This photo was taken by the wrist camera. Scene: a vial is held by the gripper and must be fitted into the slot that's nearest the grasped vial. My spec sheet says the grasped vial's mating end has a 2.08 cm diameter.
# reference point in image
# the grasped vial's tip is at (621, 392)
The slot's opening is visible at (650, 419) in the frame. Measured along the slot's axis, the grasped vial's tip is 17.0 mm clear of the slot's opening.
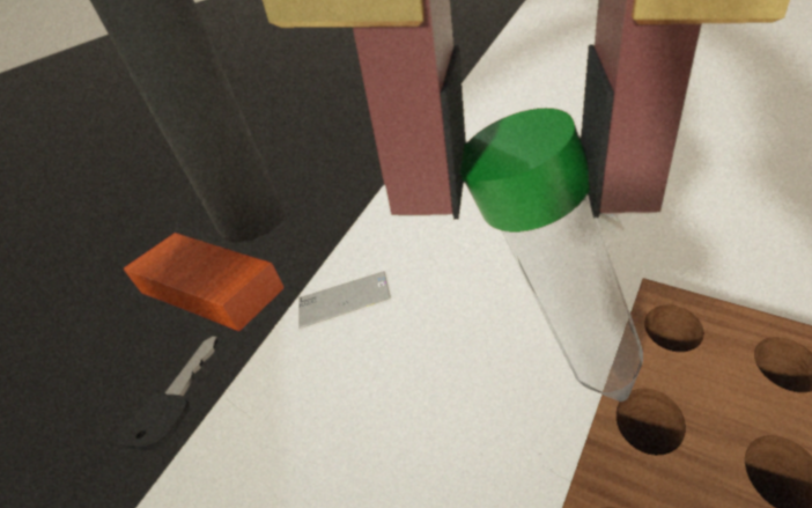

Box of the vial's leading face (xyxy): [612, 384, 629, 401]
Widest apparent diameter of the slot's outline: 75 px
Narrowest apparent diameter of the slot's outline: 62 px
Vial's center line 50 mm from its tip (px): (574, 283)
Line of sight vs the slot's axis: 29.5°
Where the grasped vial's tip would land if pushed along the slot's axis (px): (617, 422)

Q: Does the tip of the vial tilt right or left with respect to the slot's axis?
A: Right

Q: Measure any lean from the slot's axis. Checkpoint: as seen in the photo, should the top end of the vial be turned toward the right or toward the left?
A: right

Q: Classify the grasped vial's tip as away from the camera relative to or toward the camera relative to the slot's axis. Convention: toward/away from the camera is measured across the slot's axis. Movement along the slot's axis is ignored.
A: Toward

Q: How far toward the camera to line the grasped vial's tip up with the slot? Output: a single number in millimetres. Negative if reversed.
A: -4

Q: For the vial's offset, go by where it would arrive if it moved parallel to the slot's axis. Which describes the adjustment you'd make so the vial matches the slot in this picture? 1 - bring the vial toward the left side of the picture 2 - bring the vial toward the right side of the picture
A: 2

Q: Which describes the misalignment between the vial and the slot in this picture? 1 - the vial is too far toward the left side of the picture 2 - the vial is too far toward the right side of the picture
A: 1
